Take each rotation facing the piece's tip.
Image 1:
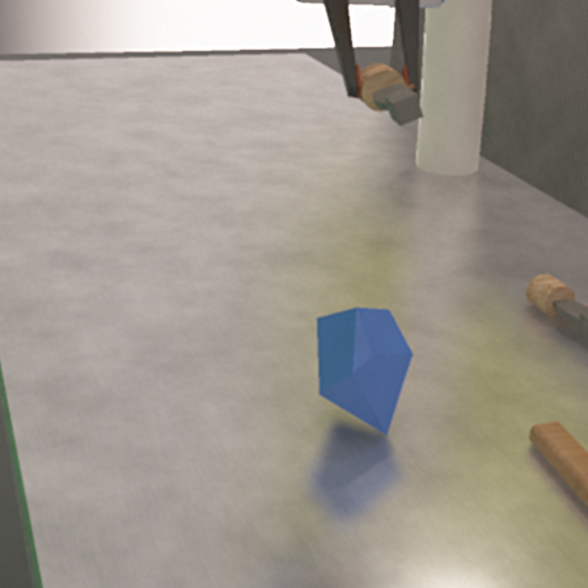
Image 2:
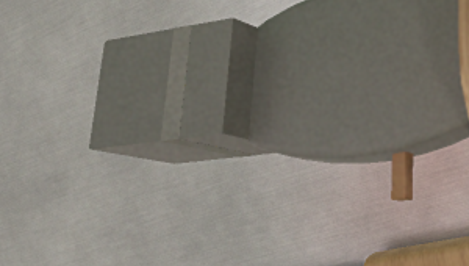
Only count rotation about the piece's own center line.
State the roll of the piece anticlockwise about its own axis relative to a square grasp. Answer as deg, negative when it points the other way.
22
